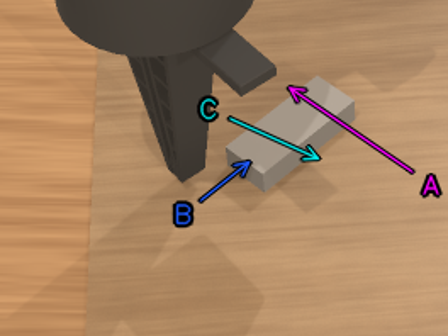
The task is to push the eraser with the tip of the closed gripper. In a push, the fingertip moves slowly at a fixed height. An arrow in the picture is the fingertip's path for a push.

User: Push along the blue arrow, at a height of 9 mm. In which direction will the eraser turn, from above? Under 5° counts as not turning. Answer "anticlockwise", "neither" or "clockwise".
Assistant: neither
